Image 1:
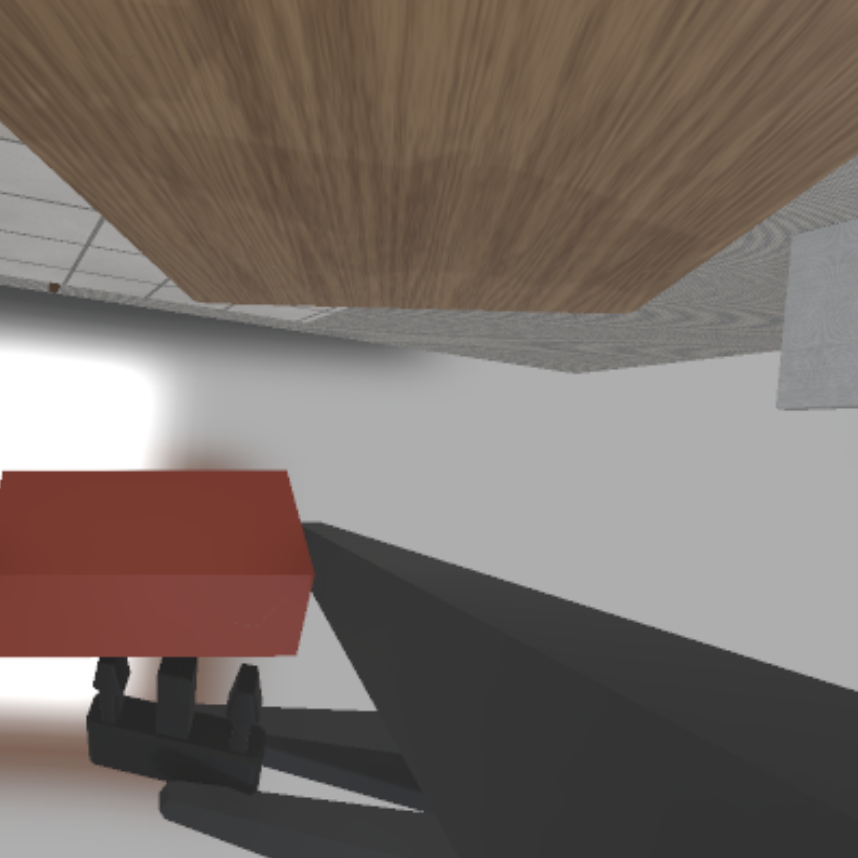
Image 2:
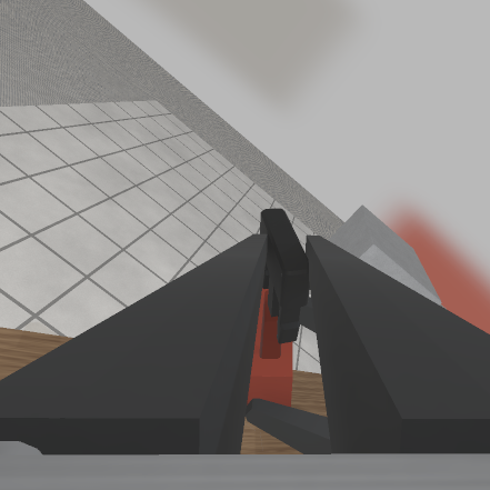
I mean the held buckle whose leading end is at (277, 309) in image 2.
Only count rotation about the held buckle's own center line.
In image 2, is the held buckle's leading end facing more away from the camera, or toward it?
Away
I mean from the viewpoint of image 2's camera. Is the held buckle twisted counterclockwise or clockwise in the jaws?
Counterclockwise
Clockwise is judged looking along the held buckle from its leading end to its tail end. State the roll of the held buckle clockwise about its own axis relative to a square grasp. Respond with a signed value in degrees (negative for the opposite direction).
15
